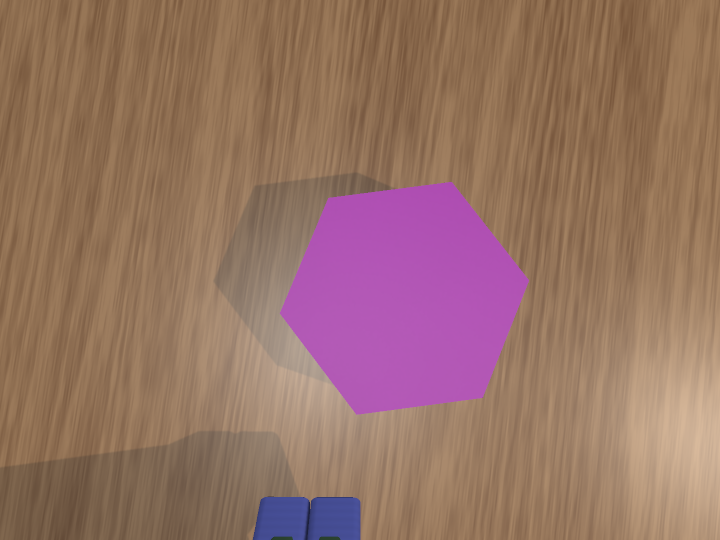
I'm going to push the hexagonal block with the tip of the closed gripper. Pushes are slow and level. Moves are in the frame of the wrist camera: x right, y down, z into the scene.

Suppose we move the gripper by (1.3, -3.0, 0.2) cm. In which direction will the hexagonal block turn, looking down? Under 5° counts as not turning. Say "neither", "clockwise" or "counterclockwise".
neither
